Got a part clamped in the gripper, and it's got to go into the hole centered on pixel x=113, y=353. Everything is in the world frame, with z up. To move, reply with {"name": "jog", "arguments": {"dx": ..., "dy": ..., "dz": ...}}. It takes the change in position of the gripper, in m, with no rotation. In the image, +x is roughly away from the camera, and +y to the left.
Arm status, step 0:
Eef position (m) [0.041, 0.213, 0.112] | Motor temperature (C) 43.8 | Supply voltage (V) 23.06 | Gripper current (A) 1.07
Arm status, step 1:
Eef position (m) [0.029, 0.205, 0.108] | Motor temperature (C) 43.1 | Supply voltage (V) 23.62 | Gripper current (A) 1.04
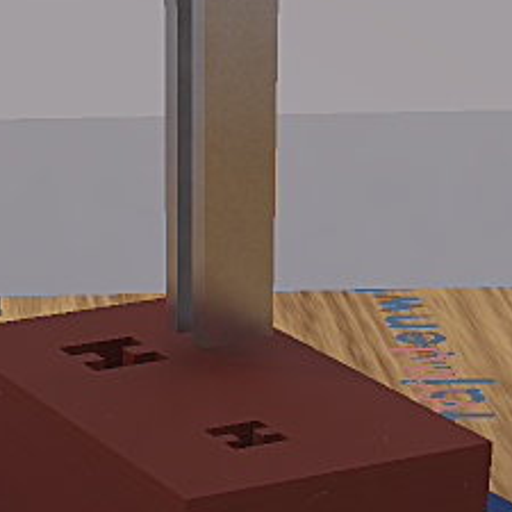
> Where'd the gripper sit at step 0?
[0.041, 0.213, 0.112]
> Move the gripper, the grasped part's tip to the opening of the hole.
{"name": "jog", "arguments": {"dx": -0.003, "dy": 0.016, "dz": -0.003}}
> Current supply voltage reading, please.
23.62 V
